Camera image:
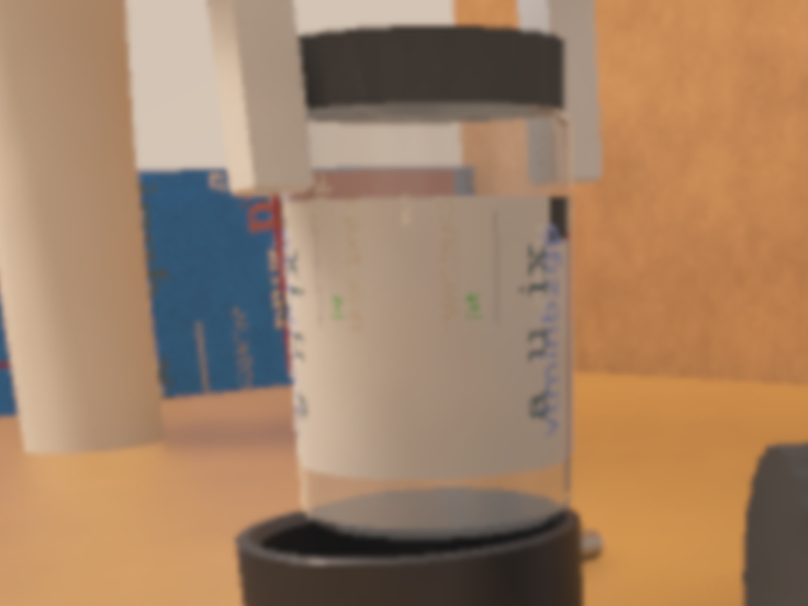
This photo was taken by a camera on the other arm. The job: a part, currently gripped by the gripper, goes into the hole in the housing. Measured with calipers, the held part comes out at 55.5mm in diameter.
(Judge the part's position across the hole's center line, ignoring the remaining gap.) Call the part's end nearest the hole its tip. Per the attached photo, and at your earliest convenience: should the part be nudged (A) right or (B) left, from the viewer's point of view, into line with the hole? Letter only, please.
B

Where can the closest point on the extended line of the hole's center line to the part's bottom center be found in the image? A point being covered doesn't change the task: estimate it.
(408, 518)

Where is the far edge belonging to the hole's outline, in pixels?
(408, 499)

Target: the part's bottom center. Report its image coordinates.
(438, 510)

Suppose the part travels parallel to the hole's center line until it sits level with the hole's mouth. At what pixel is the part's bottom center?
(438, 515)

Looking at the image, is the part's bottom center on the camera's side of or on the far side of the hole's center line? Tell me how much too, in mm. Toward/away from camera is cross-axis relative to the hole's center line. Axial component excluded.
Hard to tell from this view: probably between 4 mm to the far side and 20 mm to the far side. A closer look or another angle would help.

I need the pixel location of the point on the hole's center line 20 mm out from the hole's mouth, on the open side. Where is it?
(401, 423)

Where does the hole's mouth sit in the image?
(408, 524)
